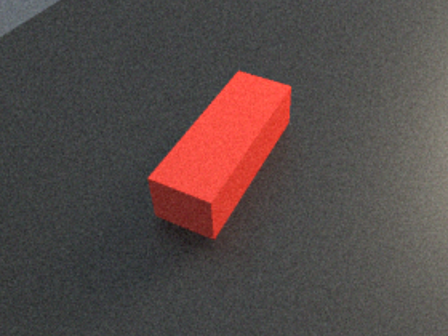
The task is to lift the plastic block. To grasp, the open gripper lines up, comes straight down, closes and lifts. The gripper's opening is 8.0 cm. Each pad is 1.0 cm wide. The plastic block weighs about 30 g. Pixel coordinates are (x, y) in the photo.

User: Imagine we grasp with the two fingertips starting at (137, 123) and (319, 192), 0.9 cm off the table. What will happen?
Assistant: It's held firmly, and lifts cleanly.
